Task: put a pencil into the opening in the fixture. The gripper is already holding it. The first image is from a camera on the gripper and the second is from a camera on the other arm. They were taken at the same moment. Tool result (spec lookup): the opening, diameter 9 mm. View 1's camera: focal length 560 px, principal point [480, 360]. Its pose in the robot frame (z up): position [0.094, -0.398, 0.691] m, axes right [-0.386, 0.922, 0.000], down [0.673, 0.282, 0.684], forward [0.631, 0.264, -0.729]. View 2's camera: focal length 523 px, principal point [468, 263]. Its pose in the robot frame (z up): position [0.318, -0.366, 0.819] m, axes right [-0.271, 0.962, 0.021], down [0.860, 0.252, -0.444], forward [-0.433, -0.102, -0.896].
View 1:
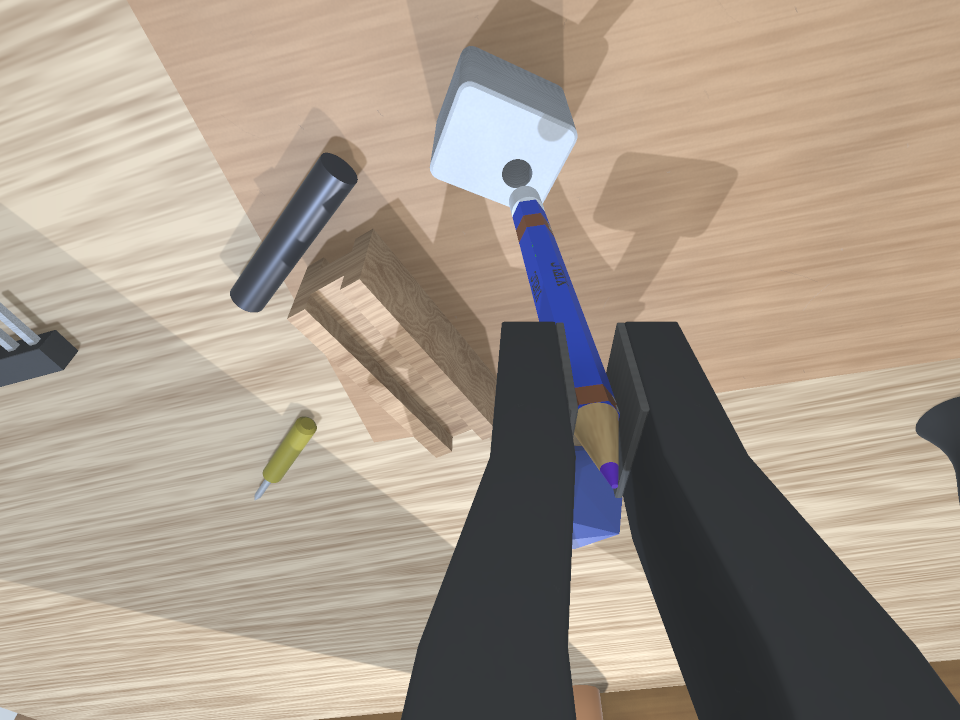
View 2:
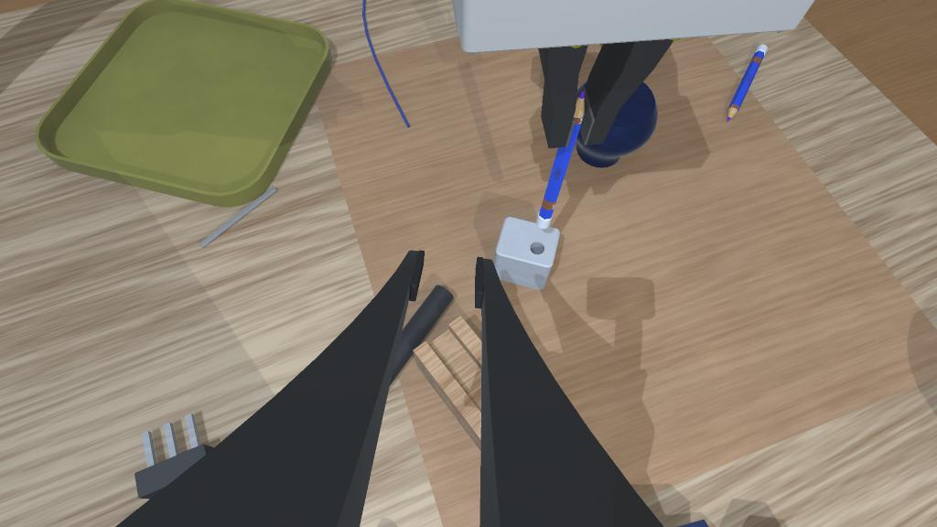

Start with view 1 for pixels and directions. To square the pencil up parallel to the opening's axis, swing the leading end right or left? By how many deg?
4.1° right
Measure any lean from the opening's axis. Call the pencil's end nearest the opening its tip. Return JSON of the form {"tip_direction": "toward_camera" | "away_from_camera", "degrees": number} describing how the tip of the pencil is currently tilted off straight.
{"tip_direction": "away_from_camera", "degrees": 5.4}
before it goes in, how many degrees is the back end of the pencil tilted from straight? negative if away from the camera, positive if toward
+5.4°
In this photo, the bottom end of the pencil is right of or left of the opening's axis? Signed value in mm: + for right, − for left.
1
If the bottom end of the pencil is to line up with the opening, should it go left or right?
left
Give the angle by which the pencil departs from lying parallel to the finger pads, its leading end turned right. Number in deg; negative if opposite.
-3.3
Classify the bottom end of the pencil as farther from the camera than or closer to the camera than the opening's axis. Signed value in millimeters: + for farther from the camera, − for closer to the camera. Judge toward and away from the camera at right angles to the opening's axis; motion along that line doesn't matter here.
-3
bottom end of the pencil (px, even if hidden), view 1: [524, 199]
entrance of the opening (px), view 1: [517, 173]
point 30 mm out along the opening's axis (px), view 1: [522, 225]
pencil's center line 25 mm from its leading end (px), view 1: [537, 241]
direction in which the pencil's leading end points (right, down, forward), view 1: [-0.06, -0.60, 0.79]
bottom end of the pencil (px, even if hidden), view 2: [542, 224]
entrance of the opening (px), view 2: [537, 248]
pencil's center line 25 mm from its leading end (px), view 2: [550, 196]
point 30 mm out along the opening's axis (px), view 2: [544, 223]
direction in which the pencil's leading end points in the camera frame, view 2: [-0.06, 0.54, 0.84]
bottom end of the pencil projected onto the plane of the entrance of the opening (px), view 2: [537, 243]
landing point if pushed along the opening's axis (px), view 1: [519, 162]
